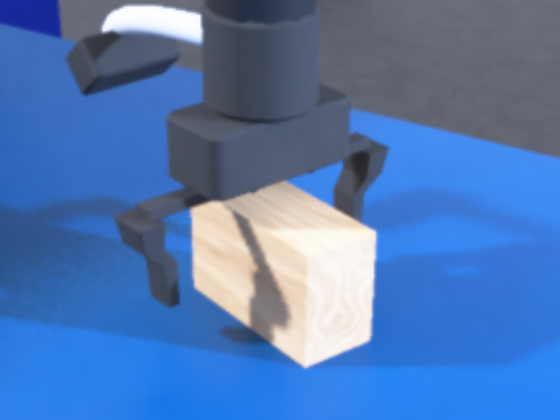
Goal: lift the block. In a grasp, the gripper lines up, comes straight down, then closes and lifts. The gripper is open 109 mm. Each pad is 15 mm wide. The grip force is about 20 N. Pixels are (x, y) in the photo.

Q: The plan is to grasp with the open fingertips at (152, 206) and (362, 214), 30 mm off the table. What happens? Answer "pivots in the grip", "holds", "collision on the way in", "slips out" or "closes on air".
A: slips out
